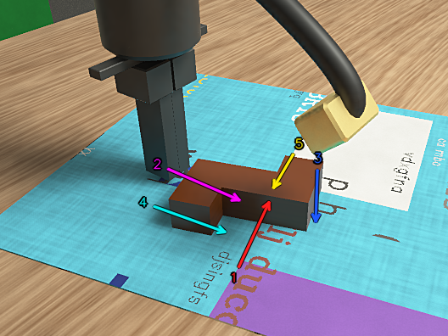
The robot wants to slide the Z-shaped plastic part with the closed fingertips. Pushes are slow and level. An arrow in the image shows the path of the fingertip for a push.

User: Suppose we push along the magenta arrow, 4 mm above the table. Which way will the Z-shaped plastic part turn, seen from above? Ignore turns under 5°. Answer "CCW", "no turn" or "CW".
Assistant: no turn
